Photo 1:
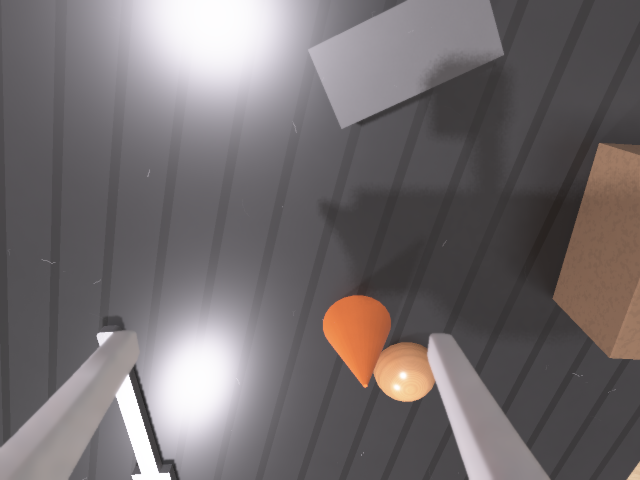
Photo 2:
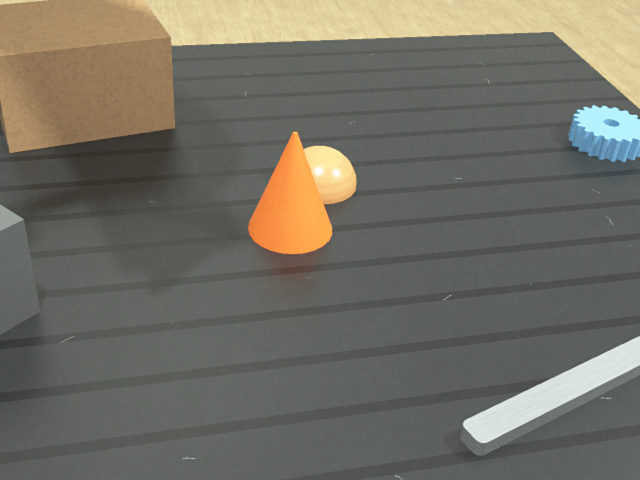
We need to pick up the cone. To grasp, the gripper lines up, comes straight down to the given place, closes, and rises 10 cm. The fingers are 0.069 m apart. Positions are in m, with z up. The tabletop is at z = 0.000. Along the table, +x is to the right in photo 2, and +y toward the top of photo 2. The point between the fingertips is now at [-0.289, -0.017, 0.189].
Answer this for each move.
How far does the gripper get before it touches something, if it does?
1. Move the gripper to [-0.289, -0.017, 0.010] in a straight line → All the way
